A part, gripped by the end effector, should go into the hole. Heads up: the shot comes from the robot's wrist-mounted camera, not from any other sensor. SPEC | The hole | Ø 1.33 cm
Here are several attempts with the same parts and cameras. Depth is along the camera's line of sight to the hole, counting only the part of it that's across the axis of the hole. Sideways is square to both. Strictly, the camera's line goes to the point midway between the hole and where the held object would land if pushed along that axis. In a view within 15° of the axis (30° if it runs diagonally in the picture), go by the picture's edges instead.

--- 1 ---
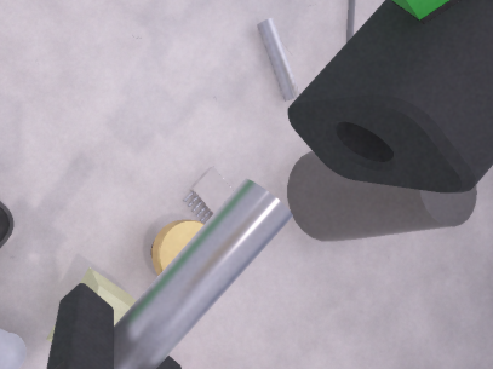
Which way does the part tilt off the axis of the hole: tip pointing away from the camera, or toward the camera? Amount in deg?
6° toward
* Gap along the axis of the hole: 22.4 mm

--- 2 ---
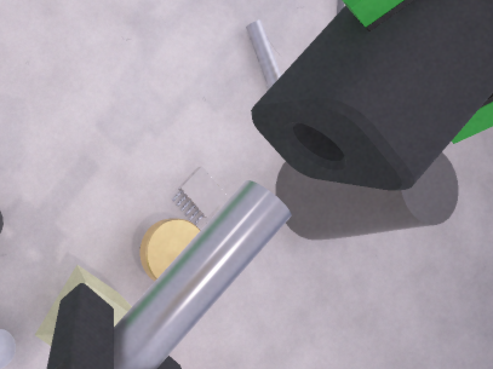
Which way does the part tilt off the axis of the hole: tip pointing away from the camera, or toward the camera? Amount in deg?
0°
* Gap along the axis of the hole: 16.8 mm

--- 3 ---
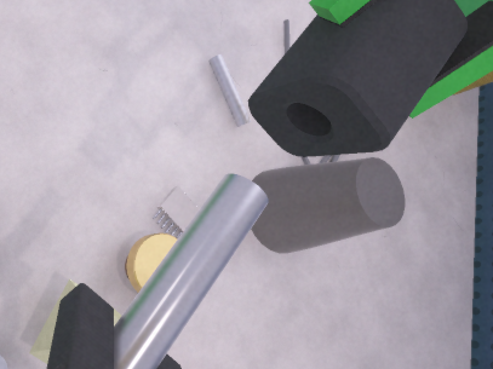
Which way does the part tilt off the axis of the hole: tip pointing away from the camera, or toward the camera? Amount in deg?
4° away
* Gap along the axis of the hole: 29.3 mm

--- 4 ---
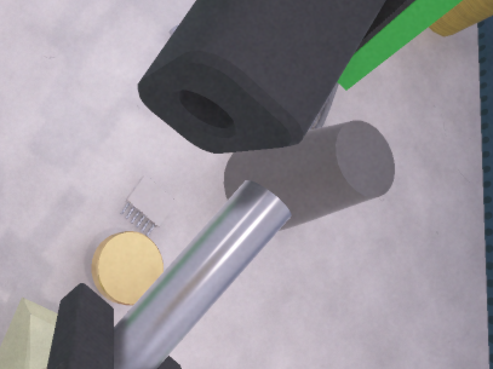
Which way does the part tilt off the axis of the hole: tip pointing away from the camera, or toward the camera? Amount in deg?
3° toward
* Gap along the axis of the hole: 4.1 mm

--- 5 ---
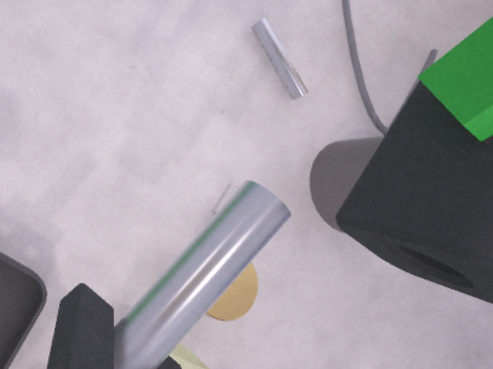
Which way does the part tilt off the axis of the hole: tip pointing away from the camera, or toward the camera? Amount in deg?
7° away
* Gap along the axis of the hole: 4.3 mm

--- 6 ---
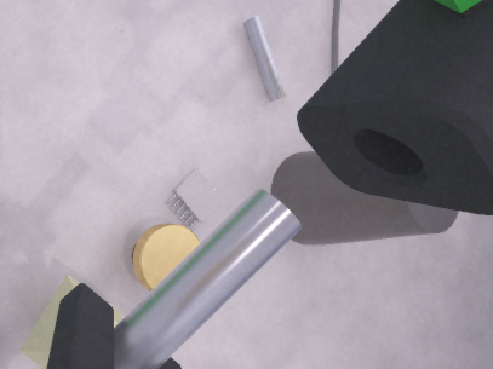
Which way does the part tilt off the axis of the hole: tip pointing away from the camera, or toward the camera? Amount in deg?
5° toward
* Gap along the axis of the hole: 17.1 mm

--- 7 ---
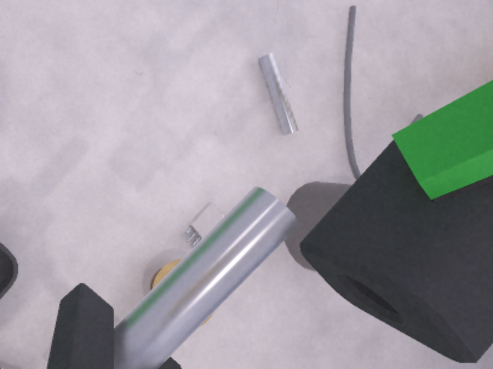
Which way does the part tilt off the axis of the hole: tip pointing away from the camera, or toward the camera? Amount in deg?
1° toward
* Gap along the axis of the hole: 0.4 mm

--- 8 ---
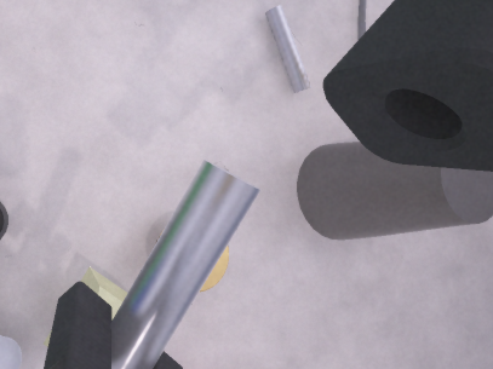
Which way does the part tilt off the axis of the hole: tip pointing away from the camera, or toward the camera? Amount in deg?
18° toward
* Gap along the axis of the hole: 28.0 mm
